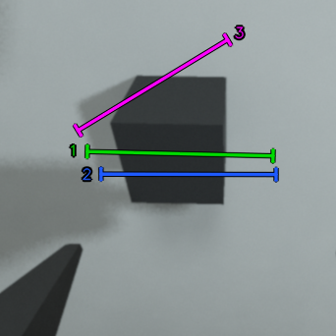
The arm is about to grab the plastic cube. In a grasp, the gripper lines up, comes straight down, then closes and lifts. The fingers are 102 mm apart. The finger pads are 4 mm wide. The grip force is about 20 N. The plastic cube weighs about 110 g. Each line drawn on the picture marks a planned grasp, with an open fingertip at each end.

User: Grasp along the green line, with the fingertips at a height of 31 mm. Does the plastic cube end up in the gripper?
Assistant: Yes.
